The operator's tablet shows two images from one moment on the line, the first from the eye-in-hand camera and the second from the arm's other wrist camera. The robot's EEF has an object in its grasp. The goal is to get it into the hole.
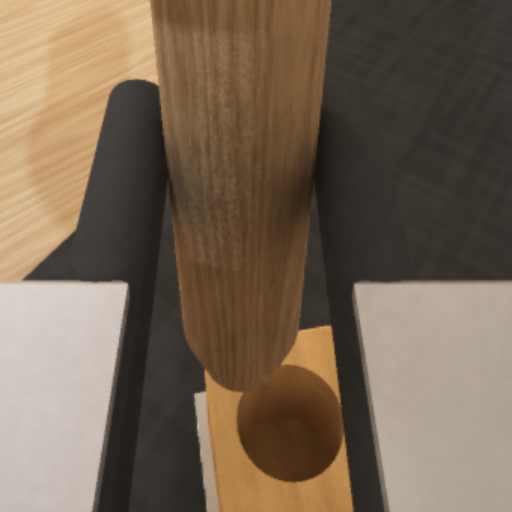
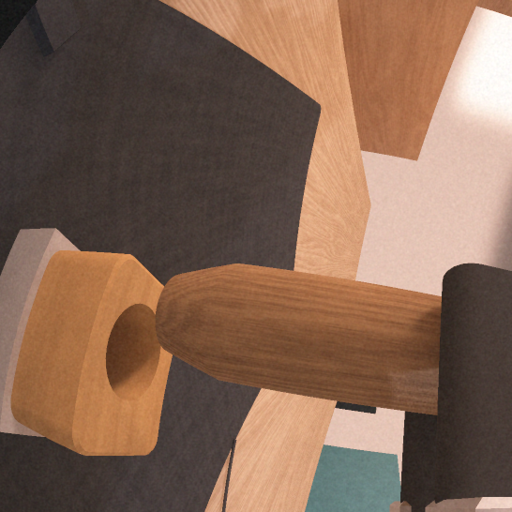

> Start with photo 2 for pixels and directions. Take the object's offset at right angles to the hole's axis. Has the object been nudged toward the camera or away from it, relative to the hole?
Toward it

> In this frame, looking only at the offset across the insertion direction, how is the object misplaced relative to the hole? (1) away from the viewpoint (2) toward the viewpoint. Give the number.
2

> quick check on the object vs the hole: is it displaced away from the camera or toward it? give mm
toward the camera, 7.3 mm

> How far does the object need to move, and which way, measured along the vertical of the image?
10.1 mm toward the bottom

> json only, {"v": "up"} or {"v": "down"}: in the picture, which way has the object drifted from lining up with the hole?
{"v": "up"}

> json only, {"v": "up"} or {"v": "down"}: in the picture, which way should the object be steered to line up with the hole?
{"v": "down"}
